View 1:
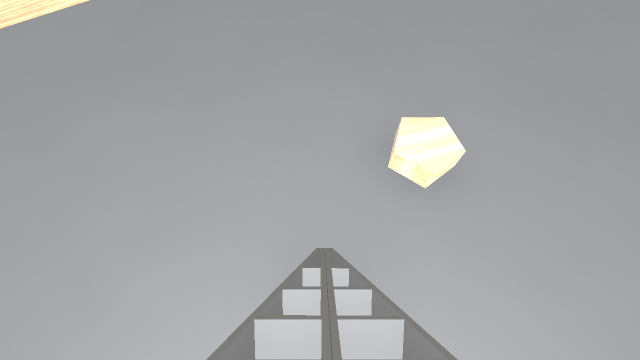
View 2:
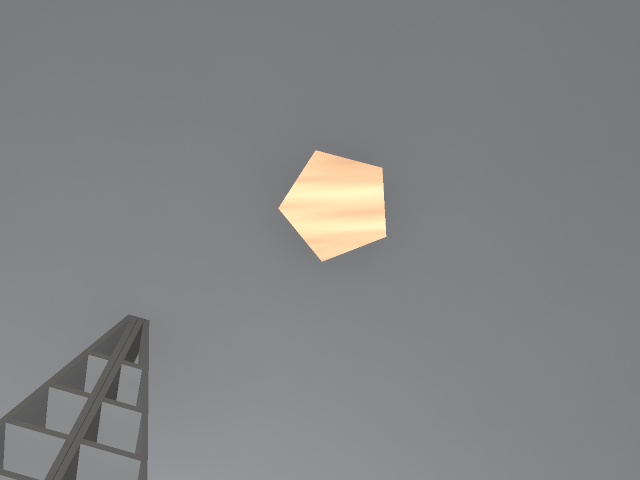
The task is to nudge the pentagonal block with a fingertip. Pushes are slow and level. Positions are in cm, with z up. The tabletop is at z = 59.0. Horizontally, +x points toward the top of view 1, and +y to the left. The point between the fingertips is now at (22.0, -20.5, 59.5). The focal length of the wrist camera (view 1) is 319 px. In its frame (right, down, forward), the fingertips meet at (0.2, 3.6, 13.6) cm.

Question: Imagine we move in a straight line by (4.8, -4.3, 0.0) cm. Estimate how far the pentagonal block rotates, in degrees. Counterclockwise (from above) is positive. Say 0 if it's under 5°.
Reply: 0

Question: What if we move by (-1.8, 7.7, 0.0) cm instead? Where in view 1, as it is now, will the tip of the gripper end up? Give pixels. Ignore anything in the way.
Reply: (133, 308)

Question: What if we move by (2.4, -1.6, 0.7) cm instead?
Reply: (361, 205)
